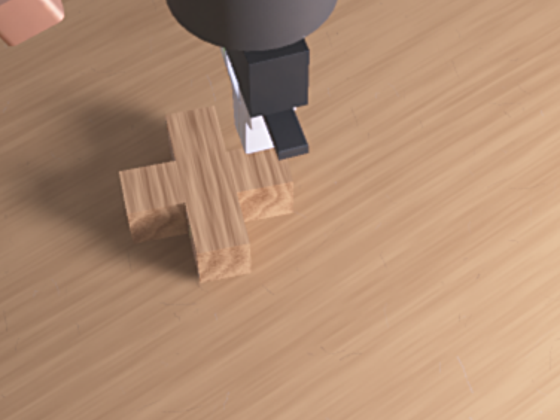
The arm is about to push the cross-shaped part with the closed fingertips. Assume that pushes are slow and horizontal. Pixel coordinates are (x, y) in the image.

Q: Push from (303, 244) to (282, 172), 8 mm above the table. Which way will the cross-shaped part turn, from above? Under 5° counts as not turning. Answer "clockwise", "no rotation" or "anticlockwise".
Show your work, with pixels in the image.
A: In the image, it goes mostly up.
The center of mass is at (207, 192). Projected to the push's height, it's at (208, 200).
The push's line passes right of the center of mass.
Pushing up, right of the center of mass, turns it counterclockwise.
Answer: anticlockwise
